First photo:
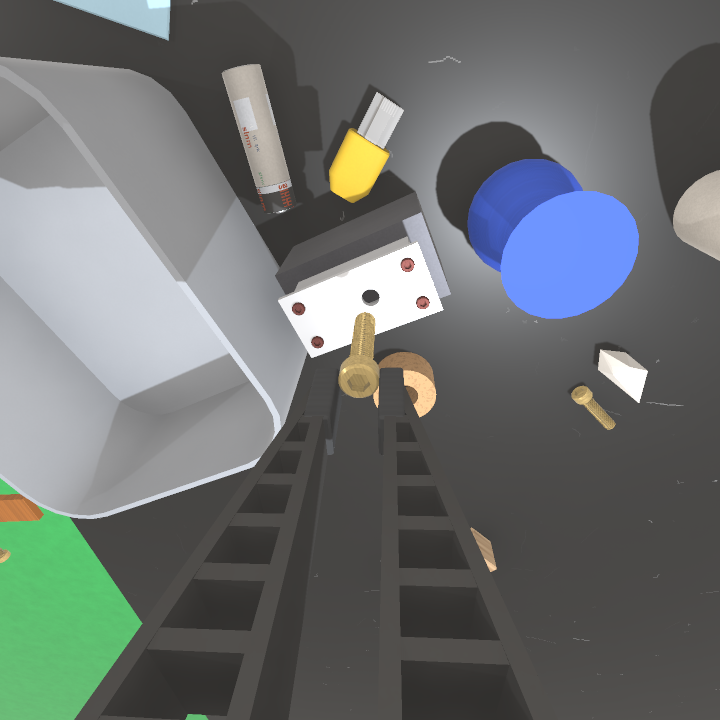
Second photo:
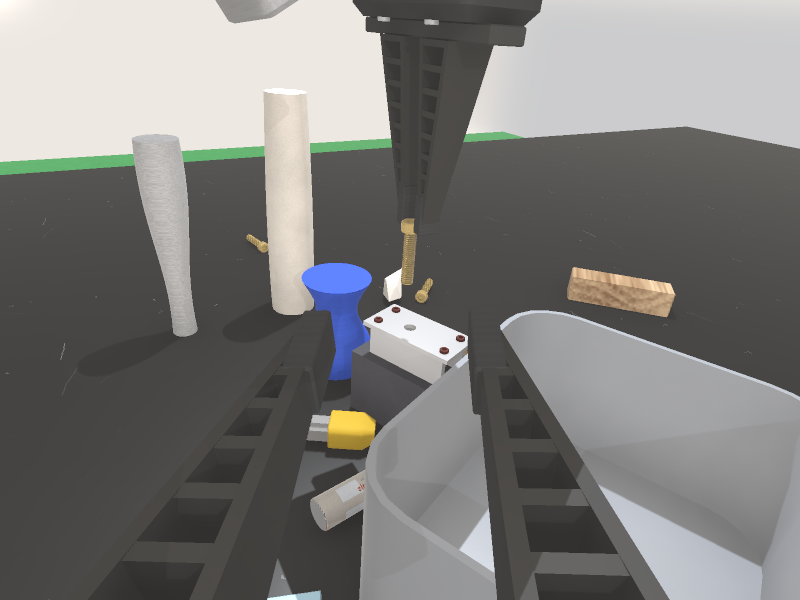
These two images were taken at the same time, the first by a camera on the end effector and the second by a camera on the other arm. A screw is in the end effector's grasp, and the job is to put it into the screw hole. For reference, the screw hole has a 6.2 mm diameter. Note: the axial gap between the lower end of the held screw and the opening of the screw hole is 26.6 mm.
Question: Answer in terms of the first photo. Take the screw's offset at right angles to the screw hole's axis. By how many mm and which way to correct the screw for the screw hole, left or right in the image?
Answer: 1 mm right

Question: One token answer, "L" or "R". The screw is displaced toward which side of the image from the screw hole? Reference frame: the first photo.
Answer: L
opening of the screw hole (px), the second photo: (410, 327)
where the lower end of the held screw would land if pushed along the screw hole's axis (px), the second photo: (402, 329)

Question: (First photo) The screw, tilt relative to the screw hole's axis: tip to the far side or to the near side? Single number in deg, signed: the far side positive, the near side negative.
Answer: 0
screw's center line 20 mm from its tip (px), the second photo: (409, 243)
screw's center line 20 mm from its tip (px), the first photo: (361, 357)
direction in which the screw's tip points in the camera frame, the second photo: [-0.07, 0.88, 0.47]
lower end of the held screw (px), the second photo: (406, 282)
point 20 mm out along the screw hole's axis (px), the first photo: (368, 324)
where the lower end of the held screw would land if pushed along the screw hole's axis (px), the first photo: (369, 285)
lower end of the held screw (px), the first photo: (365, 321)

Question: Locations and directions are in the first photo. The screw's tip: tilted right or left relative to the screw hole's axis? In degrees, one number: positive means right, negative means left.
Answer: 0
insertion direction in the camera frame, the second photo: [-0.07, 0.88, 0.47]

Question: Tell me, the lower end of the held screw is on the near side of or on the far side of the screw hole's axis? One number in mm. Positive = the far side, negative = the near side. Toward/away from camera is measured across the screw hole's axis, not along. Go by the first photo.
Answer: -4

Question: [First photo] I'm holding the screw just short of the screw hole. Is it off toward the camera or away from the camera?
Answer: It's off toward the camera.
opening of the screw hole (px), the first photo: (370, 297)
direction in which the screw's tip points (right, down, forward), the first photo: [0.06, -0.53, 0.85]

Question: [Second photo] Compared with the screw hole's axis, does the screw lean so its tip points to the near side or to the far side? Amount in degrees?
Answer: 0°
